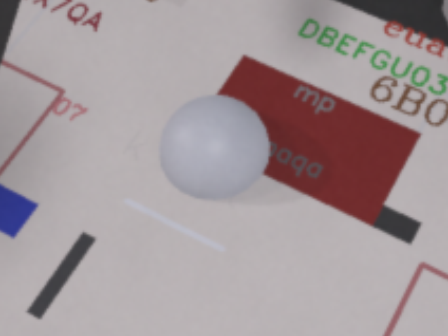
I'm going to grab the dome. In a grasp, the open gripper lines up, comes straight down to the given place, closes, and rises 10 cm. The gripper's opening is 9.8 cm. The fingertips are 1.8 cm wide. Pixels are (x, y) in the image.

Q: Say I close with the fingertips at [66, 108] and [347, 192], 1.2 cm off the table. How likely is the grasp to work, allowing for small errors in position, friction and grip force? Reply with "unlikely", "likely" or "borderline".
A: borderline
